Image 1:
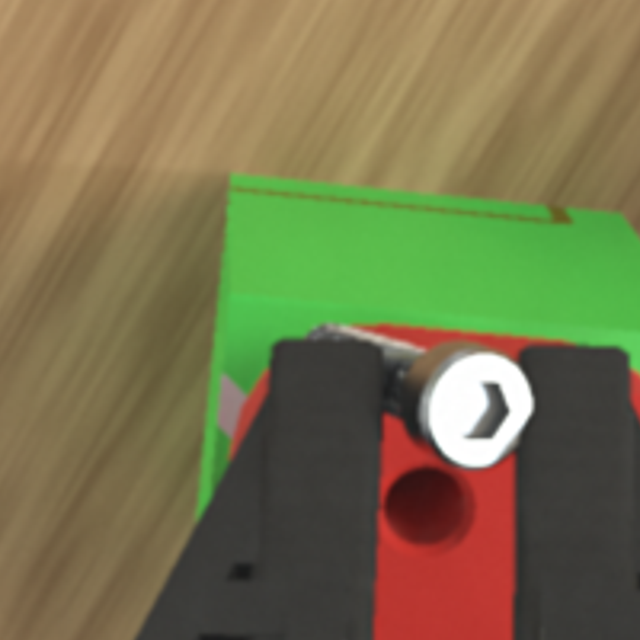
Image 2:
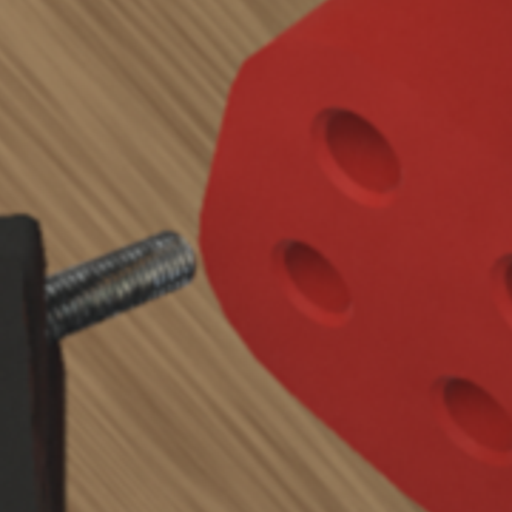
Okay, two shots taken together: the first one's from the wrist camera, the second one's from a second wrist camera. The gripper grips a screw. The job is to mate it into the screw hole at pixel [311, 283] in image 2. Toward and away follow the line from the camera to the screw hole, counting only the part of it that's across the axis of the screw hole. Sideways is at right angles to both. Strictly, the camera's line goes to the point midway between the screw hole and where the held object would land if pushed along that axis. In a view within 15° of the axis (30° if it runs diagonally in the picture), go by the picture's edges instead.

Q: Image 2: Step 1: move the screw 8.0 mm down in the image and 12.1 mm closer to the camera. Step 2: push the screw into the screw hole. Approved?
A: No. Tilt the screw's tail end 11° down in the image and 15° farther from the camera, pivoting on its tip. Then make that move, and guide it straight in.
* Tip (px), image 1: (327, 354)
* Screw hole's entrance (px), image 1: (425, 509)
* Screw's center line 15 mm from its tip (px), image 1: (410, 384)
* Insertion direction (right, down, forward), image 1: [-0.11, -0.20, 0.97]
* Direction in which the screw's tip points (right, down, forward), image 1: [-0.42, -0.12, 0.90]
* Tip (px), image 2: (175, 258)
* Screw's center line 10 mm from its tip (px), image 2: (85, 295)
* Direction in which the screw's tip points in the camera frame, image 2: [0.76, -0.28, 0.59]
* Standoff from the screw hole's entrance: 0.9 mm
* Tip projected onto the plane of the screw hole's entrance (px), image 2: (183, 252)
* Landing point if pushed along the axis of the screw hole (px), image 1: (326, 352)
